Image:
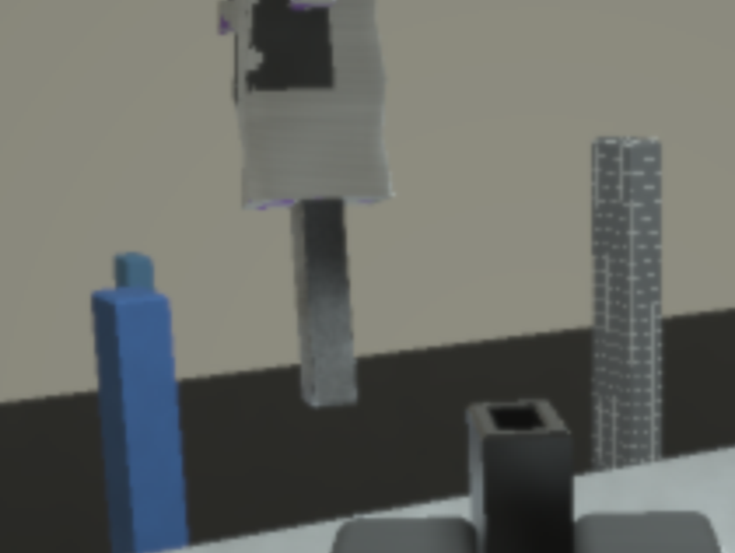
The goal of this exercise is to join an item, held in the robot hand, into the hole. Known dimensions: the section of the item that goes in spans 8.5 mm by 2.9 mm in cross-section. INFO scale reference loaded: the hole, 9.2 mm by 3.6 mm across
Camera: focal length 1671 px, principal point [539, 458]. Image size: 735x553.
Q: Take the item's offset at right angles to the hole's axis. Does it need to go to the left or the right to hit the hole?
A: right
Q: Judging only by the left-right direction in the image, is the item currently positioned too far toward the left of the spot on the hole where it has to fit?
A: Yes
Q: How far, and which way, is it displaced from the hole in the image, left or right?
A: 13.6 mm left
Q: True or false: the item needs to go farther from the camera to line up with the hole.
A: True
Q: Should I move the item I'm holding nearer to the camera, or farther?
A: I should move it farther.
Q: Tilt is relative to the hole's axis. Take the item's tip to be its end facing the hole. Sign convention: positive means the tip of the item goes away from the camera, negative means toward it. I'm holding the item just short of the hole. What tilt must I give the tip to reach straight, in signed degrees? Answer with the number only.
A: 7
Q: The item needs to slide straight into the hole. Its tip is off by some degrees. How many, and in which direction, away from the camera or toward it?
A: 7 degrees, toward the camera.
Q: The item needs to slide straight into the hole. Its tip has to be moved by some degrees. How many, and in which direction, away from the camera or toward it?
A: 7 degrees, away from the camera.
